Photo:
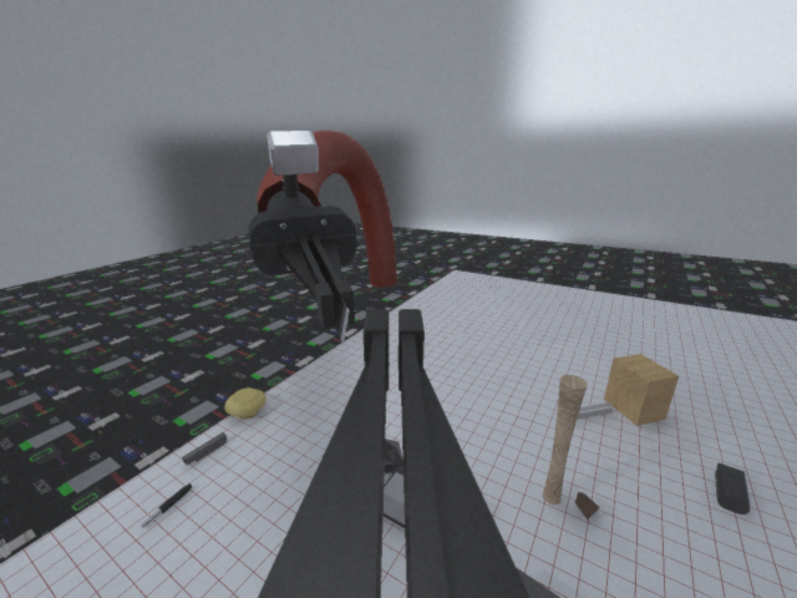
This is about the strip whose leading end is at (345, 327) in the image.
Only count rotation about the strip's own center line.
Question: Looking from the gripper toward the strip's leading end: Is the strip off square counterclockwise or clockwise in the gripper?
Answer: Counterclockwise
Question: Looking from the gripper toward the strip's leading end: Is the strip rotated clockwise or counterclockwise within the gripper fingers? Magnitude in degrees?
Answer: Counterclockwise, 12 degrees
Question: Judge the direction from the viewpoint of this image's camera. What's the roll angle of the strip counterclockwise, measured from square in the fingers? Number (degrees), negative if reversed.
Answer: -12
